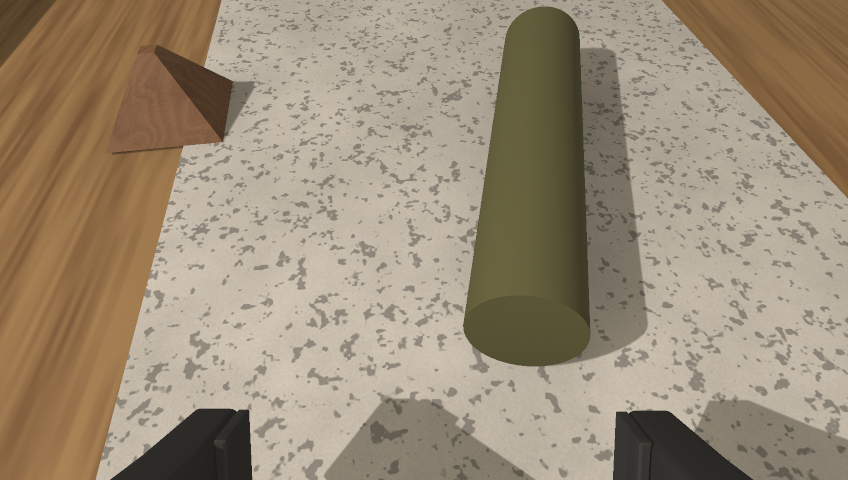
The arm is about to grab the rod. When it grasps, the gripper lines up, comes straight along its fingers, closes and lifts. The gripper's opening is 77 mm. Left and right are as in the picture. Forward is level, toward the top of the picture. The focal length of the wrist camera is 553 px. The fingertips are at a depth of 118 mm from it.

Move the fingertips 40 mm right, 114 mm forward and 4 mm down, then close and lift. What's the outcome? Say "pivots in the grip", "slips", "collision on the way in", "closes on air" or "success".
success

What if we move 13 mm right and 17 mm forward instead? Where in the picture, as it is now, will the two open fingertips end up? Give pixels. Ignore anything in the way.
[321, 381] and [650, 382]

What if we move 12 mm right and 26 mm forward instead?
[321, 349] and [637, 350]

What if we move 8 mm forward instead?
[259, 420] and [605, 421]

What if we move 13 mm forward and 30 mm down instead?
[288, 448] and [574, 450]
